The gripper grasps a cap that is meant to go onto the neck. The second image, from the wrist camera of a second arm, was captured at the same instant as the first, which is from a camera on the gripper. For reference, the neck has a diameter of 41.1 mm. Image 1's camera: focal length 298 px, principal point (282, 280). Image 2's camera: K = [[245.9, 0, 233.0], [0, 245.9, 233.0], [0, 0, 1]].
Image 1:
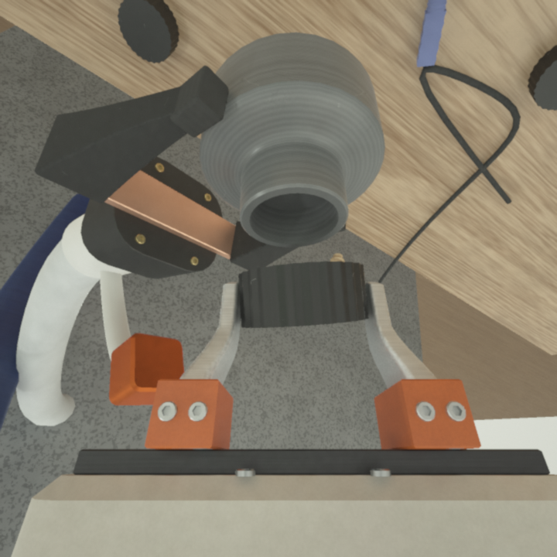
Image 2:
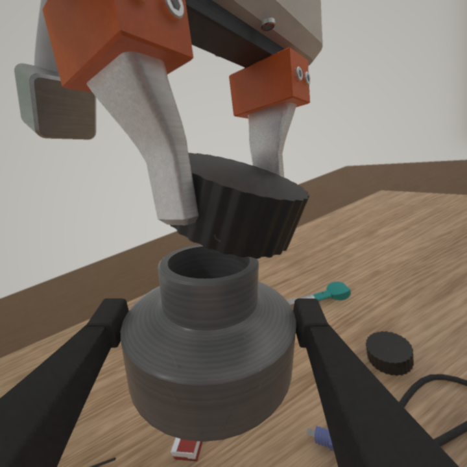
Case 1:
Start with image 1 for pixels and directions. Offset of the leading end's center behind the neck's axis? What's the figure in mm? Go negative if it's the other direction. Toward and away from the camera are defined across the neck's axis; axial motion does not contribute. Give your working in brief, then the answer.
Image 1: leading end at (300, 271), neck at (293, 222)
Image 2: leading end at (229, 222), neck at (209, 259)
Let g be the gap along the axis, d the offset away from image 1's camera, and s the offset to the right in image 1
s ≈ 1.5 mm
In image 1 it looks 19.0 mm out along the axis: 0.83 g + 0.55 d = 19.0
In image 2 it looks 13.6 mm out along the axis: 0.92 g - 0.25 d + 0.3 s = 13.6
Solving: g = 16.8 mm, d = 9.2 mm
Answer: +9.2
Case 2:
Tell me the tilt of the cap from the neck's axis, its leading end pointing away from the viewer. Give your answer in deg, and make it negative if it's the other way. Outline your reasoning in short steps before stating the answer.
If it were straight, the cap would be seen about 66° from end-on
It's seen about 83° from end-on
Its tail end leans 83 - 66 = 17° away from the viewer, so its leading end points toward the viewer
Answer: -17
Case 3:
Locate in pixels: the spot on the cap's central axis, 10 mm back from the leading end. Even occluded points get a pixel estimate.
(302, 297)
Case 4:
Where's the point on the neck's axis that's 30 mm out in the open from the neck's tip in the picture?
(297, 296)
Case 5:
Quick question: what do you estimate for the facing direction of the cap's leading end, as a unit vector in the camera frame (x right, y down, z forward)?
[-0.07, -0.99, 0.09]
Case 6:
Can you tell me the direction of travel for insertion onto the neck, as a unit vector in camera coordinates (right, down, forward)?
[-0.02, -0.92, 0.38]
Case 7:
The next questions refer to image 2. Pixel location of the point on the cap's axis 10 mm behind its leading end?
(236, 198)
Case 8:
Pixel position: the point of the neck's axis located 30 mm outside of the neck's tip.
(206, 186)
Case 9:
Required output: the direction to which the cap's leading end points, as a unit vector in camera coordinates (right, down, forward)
[-0.26, 0.87, 0.42]
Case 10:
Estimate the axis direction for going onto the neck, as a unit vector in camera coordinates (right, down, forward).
[0.00, 0.96, 0.29]
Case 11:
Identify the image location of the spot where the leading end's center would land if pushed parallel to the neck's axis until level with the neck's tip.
(229, 263)
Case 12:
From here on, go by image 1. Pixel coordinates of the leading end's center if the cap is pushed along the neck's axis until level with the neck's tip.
(298, 234)
